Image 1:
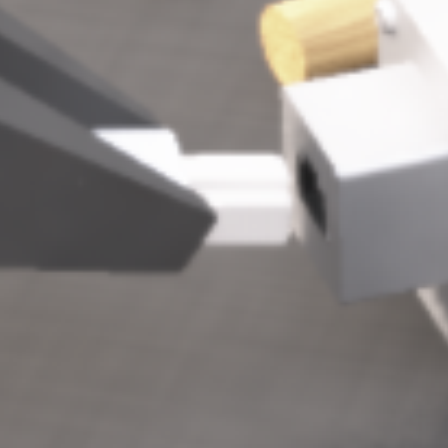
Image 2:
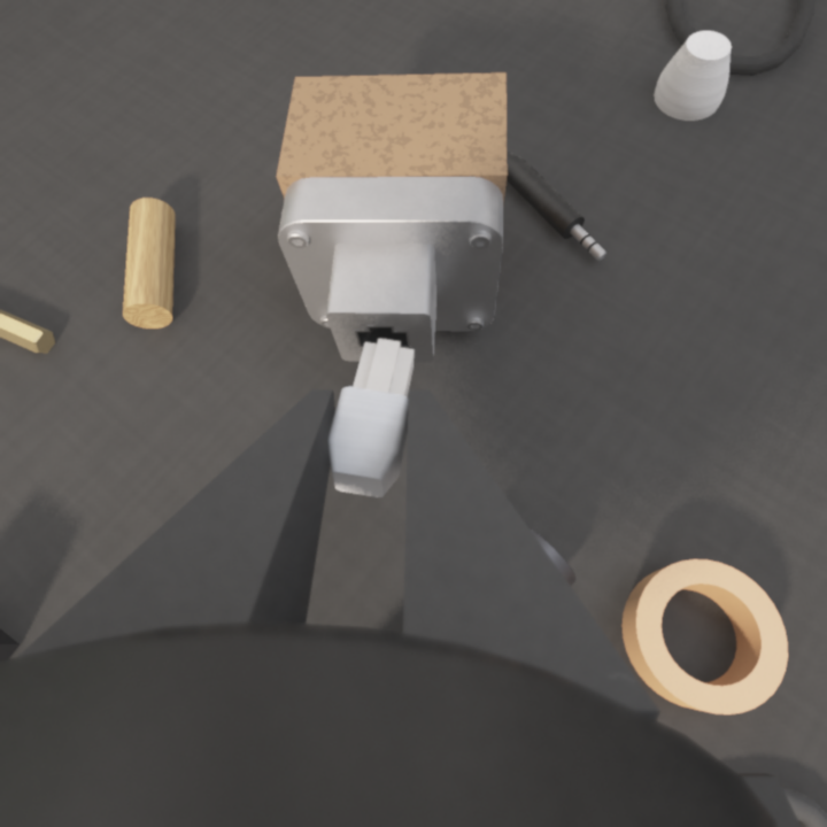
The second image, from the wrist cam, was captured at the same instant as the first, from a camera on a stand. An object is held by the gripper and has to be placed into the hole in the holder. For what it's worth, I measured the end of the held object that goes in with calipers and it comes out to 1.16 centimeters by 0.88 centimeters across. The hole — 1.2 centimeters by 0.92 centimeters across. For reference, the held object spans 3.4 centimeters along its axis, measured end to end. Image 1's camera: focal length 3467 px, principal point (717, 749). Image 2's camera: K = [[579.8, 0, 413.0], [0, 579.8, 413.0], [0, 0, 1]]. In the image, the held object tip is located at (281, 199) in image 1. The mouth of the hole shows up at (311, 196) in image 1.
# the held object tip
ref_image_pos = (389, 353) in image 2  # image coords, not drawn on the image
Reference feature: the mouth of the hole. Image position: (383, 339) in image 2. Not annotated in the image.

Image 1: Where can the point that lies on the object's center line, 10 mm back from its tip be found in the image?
(211, 199)
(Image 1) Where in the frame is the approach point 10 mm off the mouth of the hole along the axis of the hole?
(244, 210)
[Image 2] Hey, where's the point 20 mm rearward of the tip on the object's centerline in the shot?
(372, 425)
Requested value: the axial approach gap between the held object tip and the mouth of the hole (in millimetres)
5.2
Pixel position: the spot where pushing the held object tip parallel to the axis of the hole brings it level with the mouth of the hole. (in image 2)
(391, 334)
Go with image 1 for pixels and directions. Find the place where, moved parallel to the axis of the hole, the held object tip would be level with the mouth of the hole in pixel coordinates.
(316, 192)
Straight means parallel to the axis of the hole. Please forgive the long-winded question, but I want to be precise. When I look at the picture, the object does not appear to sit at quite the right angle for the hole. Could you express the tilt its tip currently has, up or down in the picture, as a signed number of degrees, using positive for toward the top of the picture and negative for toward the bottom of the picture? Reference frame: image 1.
-11°
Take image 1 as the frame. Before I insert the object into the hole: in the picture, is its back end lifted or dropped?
Lifted
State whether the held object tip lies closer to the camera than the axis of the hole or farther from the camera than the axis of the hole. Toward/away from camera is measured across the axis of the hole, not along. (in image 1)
Closer
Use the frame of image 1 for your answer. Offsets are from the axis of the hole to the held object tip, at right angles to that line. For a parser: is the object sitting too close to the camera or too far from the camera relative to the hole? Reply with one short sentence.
It is too close to the camera.
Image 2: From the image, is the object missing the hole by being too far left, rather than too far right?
No
